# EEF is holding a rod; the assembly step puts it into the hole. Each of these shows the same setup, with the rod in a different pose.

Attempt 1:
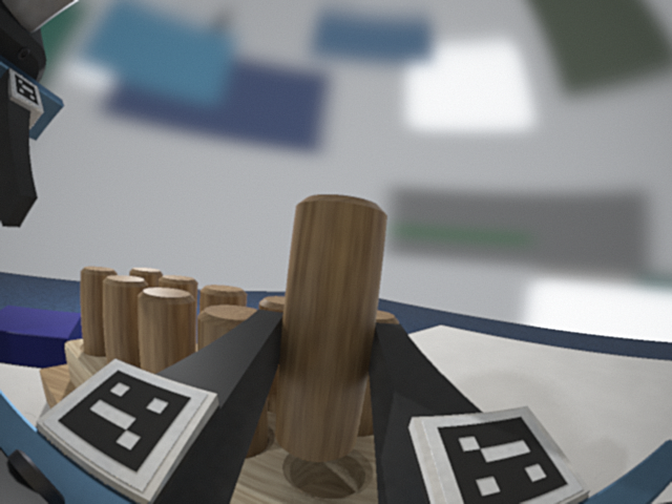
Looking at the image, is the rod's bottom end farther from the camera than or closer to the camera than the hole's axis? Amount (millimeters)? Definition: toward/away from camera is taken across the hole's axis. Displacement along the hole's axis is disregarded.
Closer, 1.2 mm

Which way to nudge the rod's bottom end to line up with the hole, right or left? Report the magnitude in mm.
Right, 4.5 mm

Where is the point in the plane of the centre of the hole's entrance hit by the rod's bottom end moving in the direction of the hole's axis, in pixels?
[312, 469]

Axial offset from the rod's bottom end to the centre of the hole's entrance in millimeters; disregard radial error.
11.5 mm

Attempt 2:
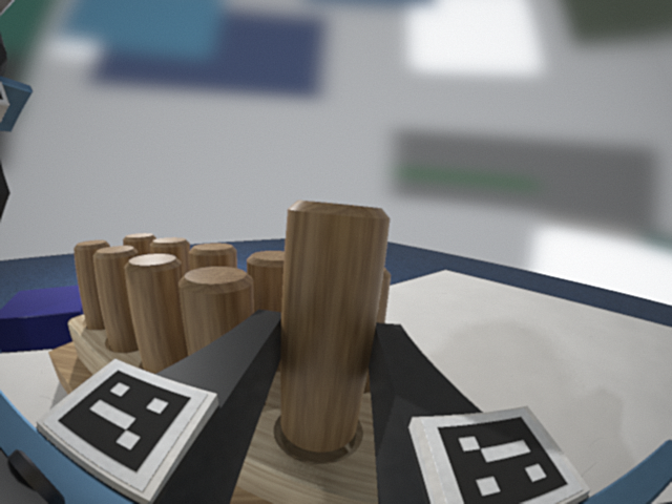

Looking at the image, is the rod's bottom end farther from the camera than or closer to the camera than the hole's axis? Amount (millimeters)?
Closer, 0.2 mm

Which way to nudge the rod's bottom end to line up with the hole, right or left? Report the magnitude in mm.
0.0 mm

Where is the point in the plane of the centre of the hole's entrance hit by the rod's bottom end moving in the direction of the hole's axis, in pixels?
[318, 430]

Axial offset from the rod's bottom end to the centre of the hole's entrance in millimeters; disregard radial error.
0.9 mm

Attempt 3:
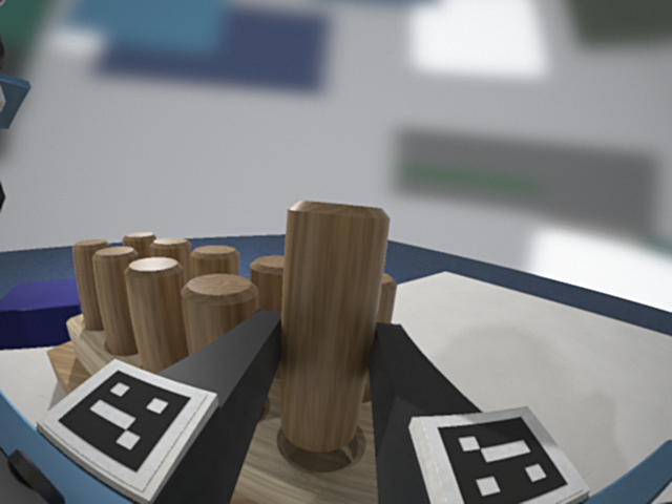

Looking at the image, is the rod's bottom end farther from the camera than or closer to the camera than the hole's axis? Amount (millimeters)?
Farther, 1.6 mm

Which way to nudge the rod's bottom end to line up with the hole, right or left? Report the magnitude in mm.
Right, 1.2 mm

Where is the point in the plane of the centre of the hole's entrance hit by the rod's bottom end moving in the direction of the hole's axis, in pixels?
[317, 435]

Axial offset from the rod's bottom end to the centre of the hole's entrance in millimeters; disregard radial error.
3.5 mm

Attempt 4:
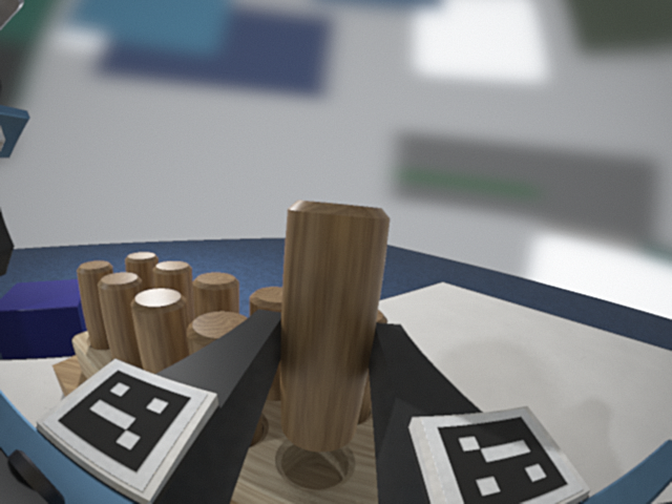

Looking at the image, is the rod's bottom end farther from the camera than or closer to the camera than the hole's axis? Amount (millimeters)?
0.0 mm

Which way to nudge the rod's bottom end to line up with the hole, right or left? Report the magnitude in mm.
0.0 mm

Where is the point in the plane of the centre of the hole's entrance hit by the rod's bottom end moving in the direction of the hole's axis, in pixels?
[315, 459]

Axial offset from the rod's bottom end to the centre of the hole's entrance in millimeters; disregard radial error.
17.1 mm

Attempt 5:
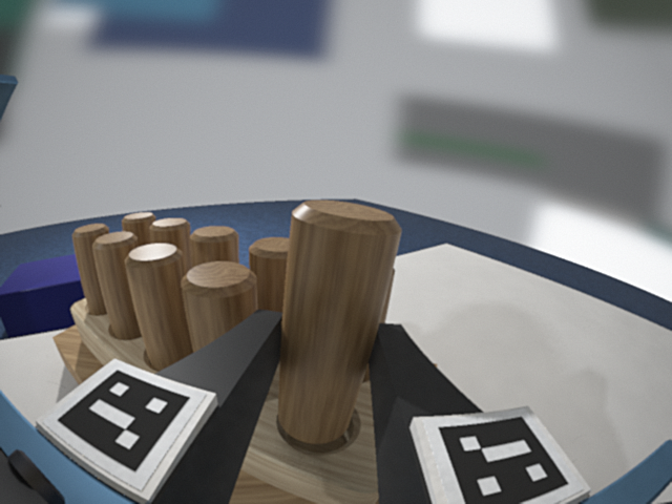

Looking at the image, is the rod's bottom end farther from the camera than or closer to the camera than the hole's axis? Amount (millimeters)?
Closer, 0.8 mm

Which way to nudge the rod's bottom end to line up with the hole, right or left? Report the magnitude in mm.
Right, 1.7 mm

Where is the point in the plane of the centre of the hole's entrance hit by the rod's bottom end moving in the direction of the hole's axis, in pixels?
[313, 422]

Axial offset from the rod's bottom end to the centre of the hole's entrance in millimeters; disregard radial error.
2.2 mm

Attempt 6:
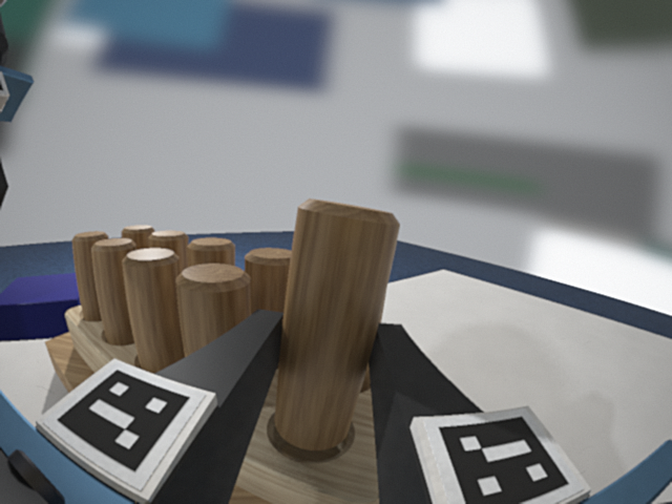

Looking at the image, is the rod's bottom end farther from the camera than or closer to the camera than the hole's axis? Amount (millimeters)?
Closer, 0.3 mm

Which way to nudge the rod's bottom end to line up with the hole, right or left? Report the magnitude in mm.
0.0 mm

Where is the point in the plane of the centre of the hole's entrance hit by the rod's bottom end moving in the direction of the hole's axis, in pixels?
[310, 429]

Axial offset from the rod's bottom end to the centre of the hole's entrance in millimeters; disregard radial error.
1.7 mm

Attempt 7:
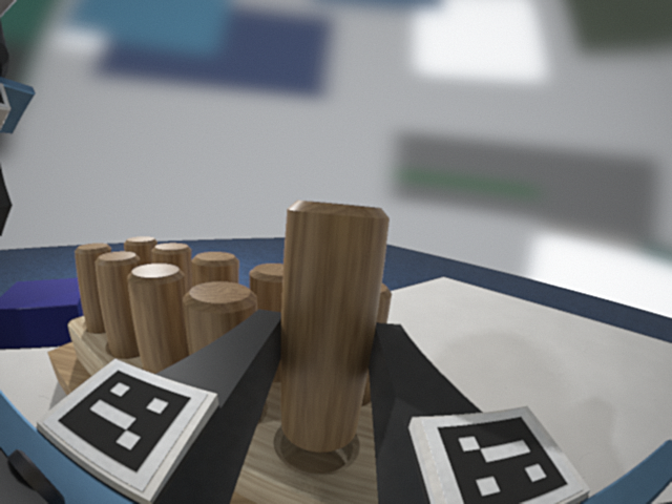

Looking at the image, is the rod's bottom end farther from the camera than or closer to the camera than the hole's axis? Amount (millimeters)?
0.0 mm

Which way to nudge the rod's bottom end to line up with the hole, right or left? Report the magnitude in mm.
Left, 0.2 mm

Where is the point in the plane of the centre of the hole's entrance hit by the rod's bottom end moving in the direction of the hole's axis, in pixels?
[317, 442]

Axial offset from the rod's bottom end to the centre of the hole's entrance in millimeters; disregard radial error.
6.8 mm

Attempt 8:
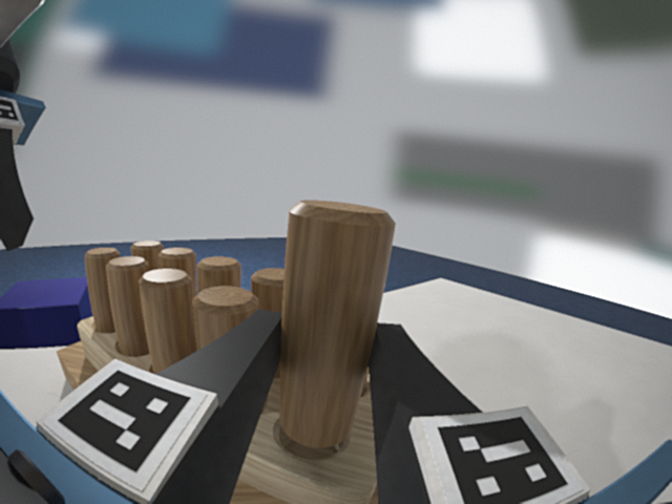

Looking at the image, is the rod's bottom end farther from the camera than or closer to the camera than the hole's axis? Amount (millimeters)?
Closer, 6.0 mm

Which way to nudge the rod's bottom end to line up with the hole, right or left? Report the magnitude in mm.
Left, 1.1 mm

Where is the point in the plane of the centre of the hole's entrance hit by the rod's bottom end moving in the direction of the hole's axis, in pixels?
[314, 444]

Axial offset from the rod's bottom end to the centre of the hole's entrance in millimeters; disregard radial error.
11.1 mm
